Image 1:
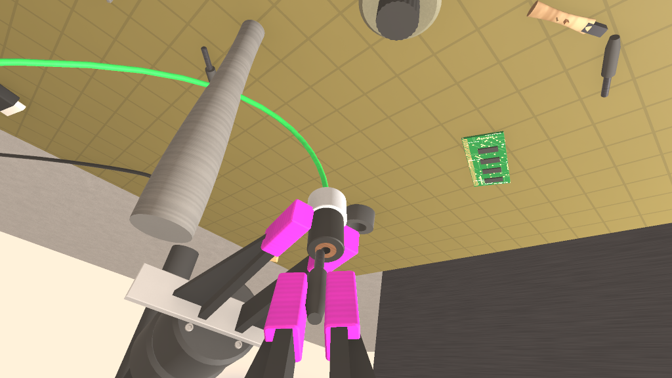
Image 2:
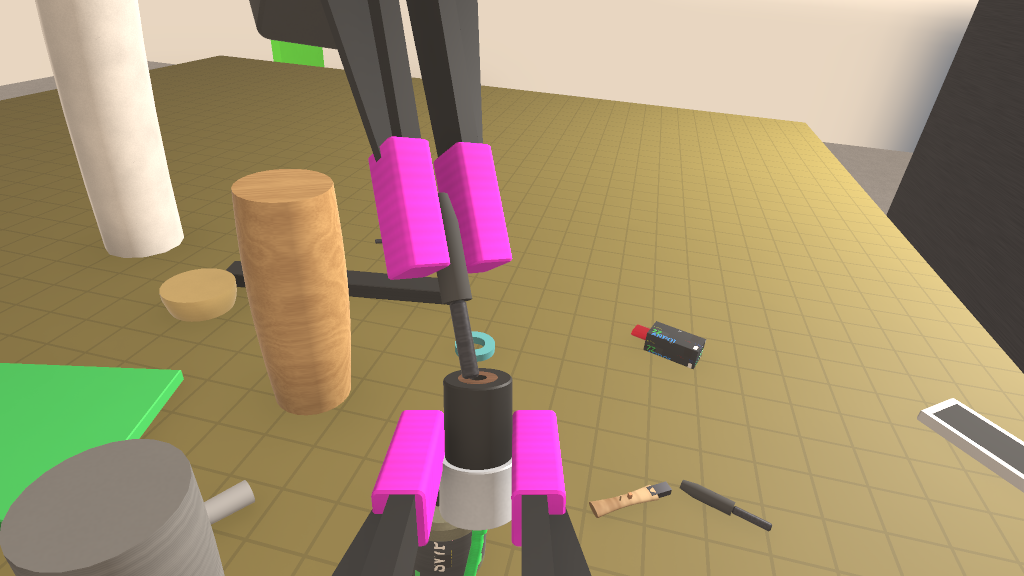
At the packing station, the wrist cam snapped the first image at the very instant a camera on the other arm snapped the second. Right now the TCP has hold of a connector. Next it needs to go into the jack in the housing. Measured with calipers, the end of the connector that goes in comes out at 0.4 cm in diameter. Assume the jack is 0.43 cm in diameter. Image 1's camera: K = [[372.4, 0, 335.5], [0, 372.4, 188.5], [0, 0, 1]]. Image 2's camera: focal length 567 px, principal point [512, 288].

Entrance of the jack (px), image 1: [325, 250]
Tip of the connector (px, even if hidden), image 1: [320, 252]
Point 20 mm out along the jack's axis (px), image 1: [324, 288]
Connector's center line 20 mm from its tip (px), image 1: [318, 278]
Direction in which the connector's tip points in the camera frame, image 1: [0.00, -0.32, 0.95]
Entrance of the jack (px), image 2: [477, 377]
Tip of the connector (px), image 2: [471, 378]
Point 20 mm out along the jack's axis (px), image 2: [476, 293]
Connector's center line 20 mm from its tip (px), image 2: [455, 293]
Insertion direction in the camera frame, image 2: [0.00, 0.99, 0.15]
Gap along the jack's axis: 0.6 mm
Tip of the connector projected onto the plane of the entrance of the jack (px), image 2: [471, 380]
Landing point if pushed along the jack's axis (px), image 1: [320, 251]
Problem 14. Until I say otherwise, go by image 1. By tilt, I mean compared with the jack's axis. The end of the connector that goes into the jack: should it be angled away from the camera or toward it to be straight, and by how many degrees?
Toward the camera, 19°
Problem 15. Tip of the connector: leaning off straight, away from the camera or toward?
Away
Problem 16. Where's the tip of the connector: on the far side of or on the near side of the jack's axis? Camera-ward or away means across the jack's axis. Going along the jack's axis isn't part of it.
Far side
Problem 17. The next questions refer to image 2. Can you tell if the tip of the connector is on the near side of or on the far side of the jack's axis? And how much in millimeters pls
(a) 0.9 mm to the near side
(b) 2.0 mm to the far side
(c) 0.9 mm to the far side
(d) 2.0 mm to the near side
d
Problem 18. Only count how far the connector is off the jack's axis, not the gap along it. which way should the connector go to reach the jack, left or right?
right
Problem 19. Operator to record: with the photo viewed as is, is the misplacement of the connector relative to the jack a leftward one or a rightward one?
Leftward
